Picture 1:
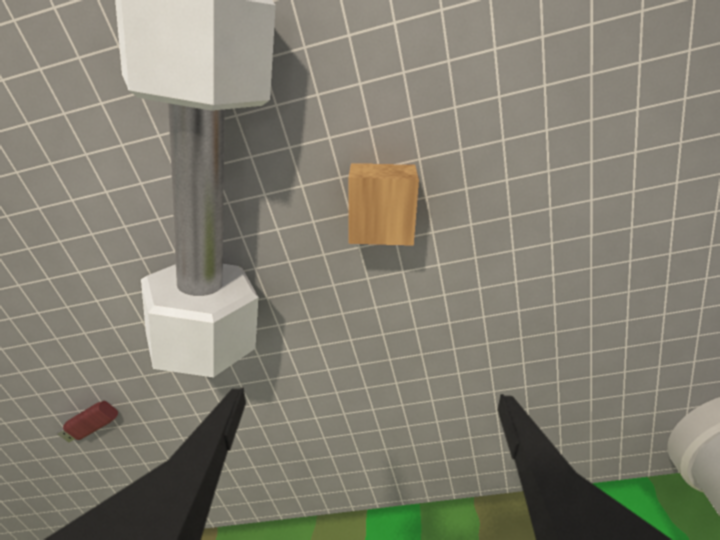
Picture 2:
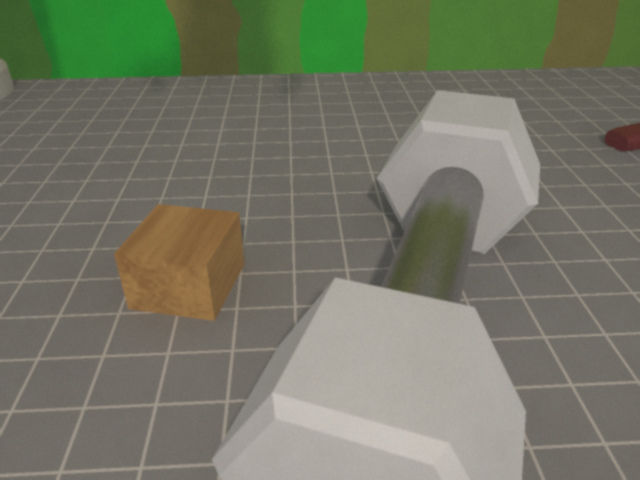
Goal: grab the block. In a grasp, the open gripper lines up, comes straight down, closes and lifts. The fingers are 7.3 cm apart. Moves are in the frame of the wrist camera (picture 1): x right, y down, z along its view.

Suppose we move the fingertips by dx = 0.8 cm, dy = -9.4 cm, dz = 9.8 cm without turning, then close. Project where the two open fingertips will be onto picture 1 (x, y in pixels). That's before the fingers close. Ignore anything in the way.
(309, 155) and (454, 156)

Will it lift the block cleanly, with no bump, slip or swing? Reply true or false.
false

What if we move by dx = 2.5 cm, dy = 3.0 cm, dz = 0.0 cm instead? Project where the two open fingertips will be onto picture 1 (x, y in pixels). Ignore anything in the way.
(332, 497) and (587, 506)

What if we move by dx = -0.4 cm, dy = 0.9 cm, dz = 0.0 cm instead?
(231, 426) and (484, 434)
